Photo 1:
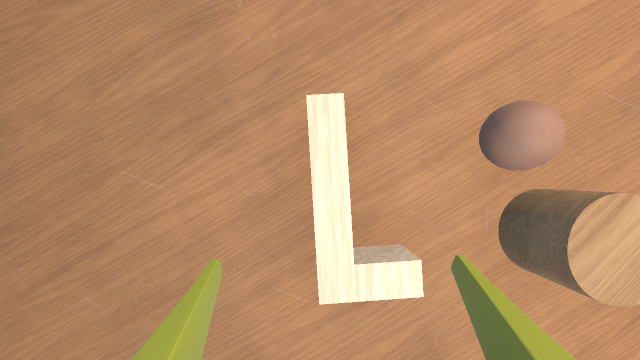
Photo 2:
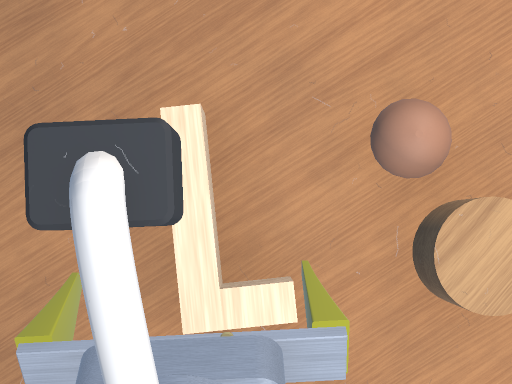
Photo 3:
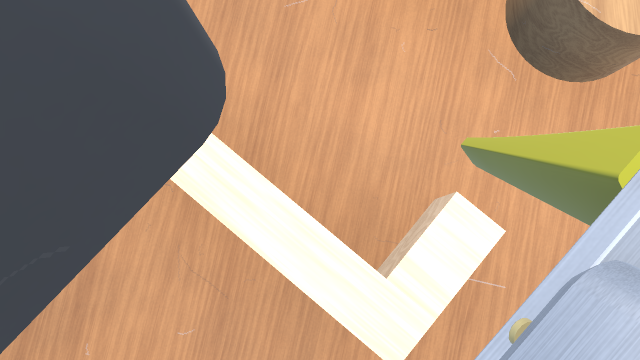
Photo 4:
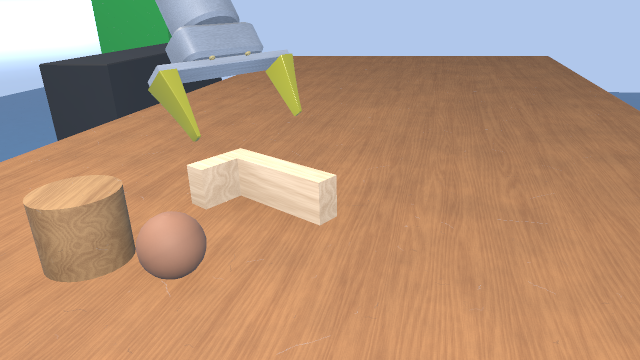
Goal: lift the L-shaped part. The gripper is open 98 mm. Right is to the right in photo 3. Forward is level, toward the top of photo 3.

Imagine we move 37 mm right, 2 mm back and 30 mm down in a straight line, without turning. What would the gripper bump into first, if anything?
Nothing
